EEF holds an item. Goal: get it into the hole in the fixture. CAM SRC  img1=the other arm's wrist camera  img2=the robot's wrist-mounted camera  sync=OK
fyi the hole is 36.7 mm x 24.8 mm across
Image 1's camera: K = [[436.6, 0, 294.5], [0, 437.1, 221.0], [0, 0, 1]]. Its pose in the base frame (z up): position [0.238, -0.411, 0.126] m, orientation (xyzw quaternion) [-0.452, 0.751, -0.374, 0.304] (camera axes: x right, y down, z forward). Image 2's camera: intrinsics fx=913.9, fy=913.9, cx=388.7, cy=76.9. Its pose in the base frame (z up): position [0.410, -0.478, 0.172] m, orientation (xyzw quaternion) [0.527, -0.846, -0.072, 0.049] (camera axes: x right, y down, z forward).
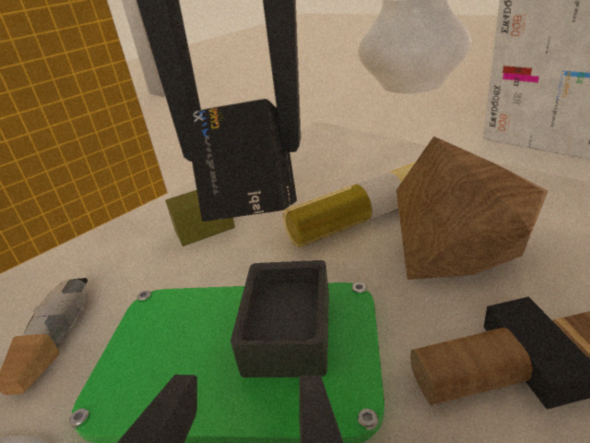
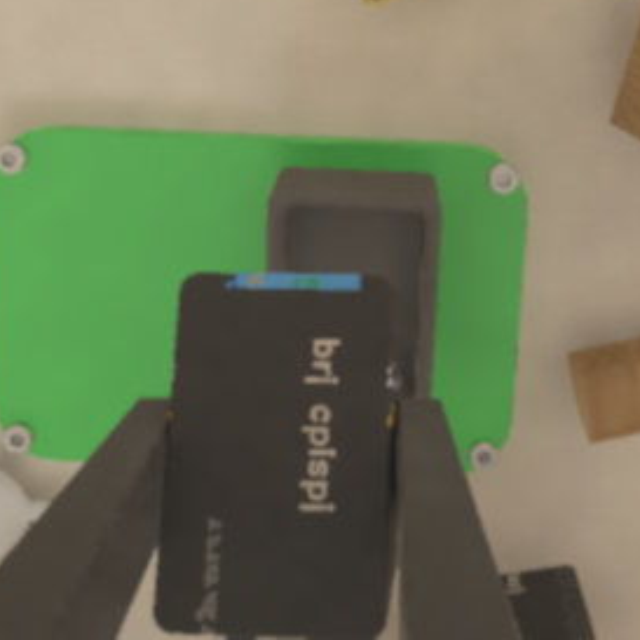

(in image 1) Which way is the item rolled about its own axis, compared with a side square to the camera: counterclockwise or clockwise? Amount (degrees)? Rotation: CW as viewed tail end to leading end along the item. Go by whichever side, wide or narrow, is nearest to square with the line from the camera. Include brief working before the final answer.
Across its leading end, its midline runs from (218, 215) to (292, 205)
Square to the camera, that would run from (216, 216) to (292, 204)
So it's rolled about 12° clockwise
Answer: Clockwise, 12°
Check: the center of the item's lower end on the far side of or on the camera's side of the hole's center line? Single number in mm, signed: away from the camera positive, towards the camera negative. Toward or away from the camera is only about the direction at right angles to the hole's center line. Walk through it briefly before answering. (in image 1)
Image 1: leading end at (254, 210), hole at (282, 298)
Image 2: leading end at (313, 423), hole at (350, 309)
Let g be the gap along the axis, d the offset away from image 1's camera, and s the offset to the right in image 1
s ≈ -3.6 mm
In image 1 it looks 28.2 mm out along the axis: 0.74 g + 0.67 d + 0.01 s = 28.2
In image 2 it looks 15.4 mm out along the axis: 0.41 g - 0.88 d - 0.25 s = 15.4
Solving: g = 37.3 mm, d = 0.9 mm
Answer: 0.9
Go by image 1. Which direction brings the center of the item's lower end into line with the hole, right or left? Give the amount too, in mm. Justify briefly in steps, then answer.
Leading end at (254, 210), hole at (282, 298)
Gap along the axis ≈ 37.1 mm
Pushed straight in, it lands at (272, 298)
Its miss has a component of 10.2 px left
Scale that way ≈ 2.81 px/mm
Offset = 10.2 / 2.81 = 3.6 mm
Answer: Right, 3.6 mm
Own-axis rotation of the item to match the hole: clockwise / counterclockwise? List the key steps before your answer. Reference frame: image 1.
Across its leading end, its midline runs from (218, 215) to (292, 205)
Matched to the hole, that would run from (218, 215) to (291, 205)
So it's rolled about 2° counterclockwise
Answer: Clockwise
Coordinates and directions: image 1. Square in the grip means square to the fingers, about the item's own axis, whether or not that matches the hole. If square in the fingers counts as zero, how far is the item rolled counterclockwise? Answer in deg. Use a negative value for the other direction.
-1
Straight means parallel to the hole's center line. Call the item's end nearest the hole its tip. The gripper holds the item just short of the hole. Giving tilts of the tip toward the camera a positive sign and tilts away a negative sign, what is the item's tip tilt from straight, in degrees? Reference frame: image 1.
+27°
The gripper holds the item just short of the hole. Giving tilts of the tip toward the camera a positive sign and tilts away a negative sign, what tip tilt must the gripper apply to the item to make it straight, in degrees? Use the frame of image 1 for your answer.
-27°
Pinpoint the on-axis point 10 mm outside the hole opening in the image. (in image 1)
(278, 276)
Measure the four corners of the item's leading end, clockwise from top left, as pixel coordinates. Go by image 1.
(199, 222), (232, 210), (297, 201), (284, 210)
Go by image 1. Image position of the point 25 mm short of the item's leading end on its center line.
(241, 129)
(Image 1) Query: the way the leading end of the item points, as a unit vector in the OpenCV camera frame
[0.15, 0.98, 0.10]
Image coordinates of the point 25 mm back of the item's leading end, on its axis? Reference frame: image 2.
(284, 441)
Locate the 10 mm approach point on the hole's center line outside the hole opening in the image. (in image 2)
(348, 335)
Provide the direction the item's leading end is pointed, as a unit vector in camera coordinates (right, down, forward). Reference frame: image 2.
[0.05, 0.28, 0.96]
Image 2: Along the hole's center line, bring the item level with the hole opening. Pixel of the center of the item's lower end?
(329, 308)
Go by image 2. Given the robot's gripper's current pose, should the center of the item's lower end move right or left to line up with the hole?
Right
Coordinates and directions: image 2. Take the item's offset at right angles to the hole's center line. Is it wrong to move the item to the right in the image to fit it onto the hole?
No
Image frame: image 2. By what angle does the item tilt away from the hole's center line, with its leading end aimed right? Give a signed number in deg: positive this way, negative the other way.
6
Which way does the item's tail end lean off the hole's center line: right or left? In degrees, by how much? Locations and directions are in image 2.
Left, 6°
